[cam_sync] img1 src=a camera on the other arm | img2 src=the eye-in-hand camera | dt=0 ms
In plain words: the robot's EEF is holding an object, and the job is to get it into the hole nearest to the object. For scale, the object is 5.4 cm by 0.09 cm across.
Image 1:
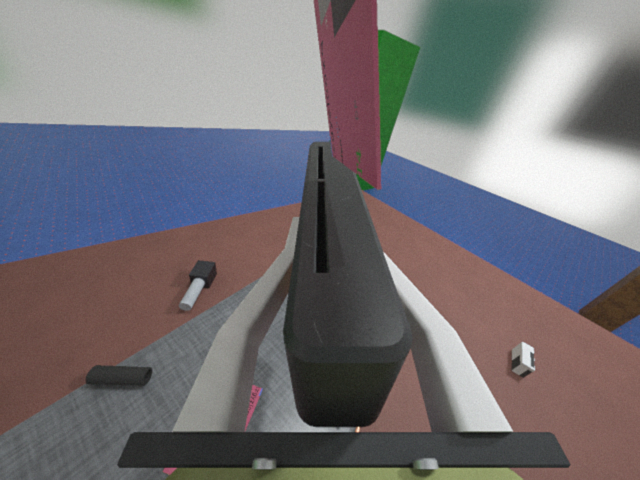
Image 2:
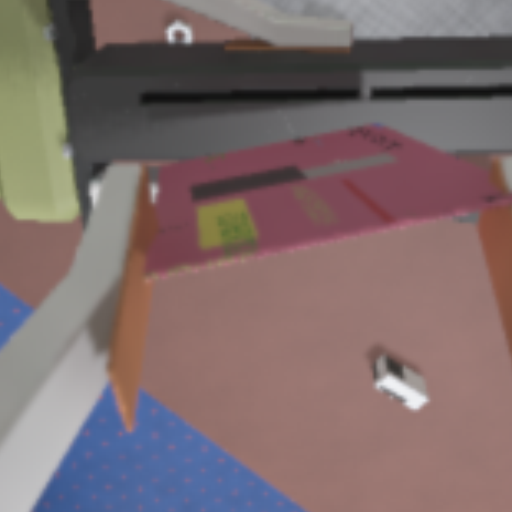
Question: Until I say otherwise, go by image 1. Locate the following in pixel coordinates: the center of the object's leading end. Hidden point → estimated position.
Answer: (348, 167)
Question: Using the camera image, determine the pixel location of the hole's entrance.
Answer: (321, 213)
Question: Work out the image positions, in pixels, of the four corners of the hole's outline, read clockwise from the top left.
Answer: (317, 181), (324, 181), (327, 271), (315, 271)
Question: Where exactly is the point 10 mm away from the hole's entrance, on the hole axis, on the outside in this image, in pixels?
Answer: (321, 185)
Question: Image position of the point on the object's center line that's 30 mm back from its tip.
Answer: (338, 48)
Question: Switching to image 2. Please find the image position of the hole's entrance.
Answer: (249, 96)
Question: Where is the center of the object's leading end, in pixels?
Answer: (270, 145)
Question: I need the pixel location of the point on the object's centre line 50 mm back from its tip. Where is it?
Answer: (303, 184)
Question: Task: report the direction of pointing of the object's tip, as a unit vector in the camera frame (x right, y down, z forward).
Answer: [-0.14, -0.28, 0.95]
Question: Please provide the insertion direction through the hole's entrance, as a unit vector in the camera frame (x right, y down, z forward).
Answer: [-0.01, -0.43, 0.90]
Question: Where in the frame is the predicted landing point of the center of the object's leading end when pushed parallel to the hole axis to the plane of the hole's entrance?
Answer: (271, 129)
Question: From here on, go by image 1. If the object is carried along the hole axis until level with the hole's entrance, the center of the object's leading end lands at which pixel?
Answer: (345, 205)
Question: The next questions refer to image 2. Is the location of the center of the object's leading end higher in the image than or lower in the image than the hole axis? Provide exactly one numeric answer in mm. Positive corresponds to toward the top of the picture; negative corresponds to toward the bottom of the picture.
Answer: -8.8
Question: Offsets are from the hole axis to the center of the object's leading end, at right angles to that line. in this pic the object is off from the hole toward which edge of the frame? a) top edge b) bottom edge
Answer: b
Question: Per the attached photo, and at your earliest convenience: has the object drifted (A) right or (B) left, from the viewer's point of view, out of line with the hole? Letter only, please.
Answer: A
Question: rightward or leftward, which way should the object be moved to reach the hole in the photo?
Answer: leftward
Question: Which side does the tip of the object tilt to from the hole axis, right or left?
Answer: left
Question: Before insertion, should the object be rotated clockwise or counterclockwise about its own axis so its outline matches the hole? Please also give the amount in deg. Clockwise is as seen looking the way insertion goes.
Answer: clockwise, 8°
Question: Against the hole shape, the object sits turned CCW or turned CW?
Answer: CCW
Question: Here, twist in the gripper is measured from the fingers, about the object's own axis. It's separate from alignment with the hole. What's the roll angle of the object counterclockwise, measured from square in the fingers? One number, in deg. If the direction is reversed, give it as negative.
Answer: 9
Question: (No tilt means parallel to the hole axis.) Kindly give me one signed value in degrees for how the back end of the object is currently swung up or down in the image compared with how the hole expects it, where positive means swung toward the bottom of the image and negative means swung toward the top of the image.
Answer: -9°
